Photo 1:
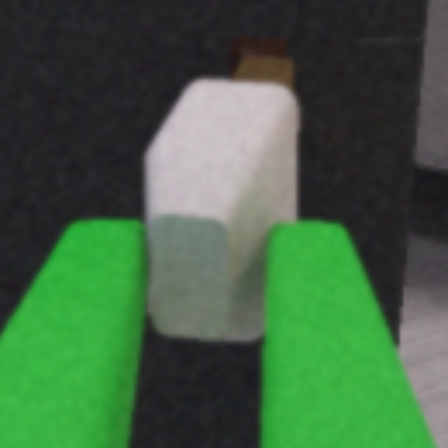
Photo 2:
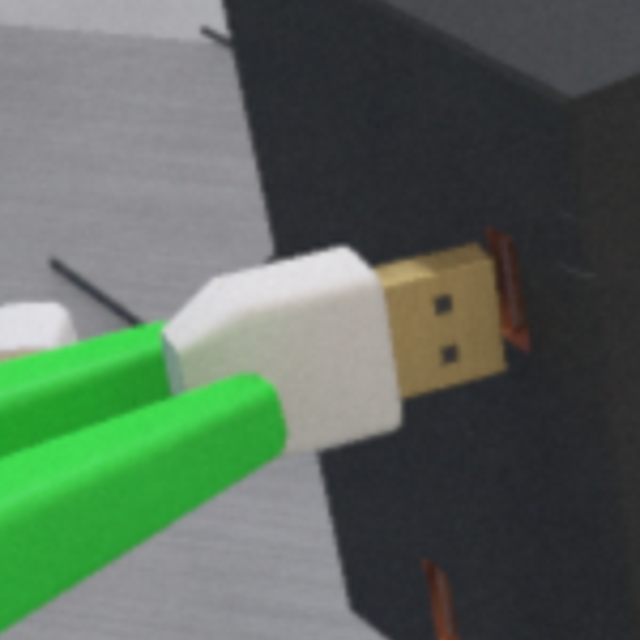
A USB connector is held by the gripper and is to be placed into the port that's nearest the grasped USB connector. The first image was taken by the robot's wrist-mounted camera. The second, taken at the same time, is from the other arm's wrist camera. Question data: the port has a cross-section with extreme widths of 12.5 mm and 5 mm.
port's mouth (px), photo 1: [256, 100]
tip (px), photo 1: [268, 119]
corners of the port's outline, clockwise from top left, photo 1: [231, 36], [287, 38], [280, 163], [226, 161]
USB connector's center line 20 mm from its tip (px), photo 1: [221, 212]
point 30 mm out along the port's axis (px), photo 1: [249, 267]
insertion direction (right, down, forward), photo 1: [0.01, -0.39, 0.92]
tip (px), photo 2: [491, 307]
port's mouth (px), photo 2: [508, 289]
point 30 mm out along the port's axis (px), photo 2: [237, 400]
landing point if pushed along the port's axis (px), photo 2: [515, 297]
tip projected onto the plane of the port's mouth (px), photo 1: [268, 106]
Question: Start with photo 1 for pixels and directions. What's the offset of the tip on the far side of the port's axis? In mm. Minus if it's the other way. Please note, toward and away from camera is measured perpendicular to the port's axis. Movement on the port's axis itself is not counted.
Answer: 0.5
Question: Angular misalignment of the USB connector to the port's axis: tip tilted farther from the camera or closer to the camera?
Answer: farther
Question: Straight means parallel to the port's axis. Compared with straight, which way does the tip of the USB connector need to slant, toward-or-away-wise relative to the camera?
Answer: Toward the camera
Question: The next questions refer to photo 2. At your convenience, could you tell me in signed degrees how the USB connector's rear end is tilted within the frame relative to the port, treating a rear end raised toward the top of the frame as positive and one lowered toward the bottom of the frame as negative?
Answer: +7.5°
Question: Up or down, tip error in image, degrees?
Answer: Down 7.5°
